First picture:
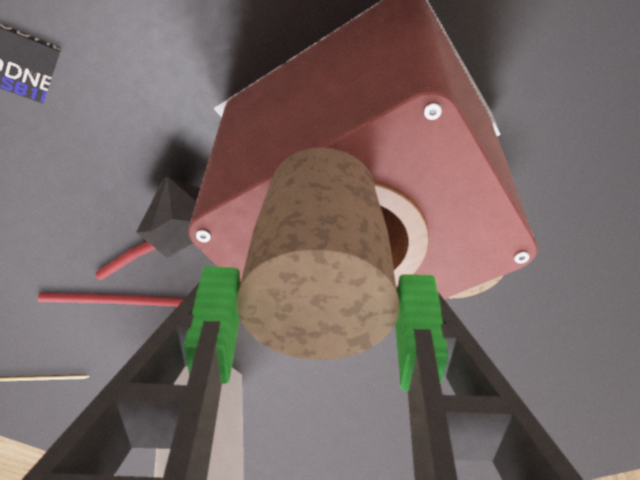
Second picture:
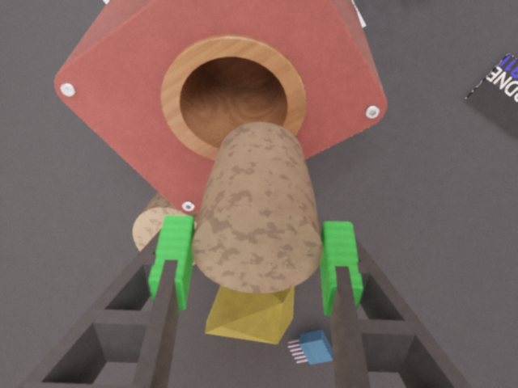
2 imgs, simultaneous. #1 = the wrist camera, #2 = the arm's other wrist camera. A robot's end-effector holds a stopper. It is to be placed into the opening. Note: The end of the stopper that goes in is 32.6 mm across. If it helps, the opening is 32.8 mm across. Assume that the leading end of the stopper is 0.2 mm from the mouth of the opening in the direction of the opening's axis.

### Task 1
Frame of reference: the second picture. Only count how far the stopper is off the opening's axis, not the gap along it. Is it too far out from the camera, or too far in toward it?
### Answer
Too far out from the camera, 18.1 mm.
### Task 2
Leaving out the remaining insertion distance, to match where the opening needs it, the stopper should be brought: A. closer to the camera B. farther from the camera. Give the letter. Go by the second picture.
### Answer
A
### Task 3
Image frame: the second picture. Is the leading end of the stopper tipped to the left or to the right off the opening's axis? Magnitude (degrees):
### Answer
0.0 degrees
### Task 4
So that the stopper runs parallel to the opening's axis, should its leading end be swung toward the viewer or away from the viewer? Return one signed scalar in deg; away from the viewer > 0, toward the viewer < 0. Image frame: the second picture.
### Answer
0.0
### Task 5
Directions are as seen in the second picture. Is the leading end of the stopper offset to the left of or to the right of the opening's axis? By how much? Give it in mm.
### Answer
right, 9.8 mm
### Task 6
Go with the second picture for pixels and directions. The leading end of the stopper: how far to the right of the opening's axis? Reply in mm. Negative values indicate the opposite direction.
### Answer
9.8
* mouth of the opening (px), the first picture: [351, 245]
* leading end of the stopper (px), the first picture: [322, 191]
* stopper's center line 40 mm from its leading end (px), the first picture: [318, 303]
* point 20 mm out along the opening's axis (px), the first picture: [352, 296]
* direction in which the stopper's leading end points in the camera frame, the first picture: [0.02, -0.66, 0.75]
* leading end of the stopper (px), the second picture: [260, 157]
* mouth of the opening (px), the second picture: [233, 107]
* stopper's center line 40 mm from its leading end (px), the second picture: [257, 248]
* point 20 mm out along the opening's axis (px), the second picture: [228, 145]
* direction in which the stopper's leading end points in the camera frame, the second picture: [0.02, -0.66, 0.75]
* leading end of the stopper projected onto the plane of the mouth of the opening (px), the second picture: [260, 157]
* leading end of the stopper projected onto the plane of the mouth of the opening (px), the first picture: [322, 191]
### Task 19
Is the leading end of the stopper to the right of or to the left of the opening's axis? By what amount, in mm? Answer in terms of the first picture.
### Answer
left, 8.0 mm
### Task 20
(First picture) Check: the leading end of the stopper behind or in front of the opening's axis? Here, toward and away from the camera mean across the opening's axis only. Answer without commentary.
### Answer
in front
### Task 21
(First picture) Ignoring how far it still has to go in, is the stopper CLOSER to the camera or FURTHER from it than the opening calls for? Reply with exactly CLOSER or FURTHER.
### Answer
CLOSER
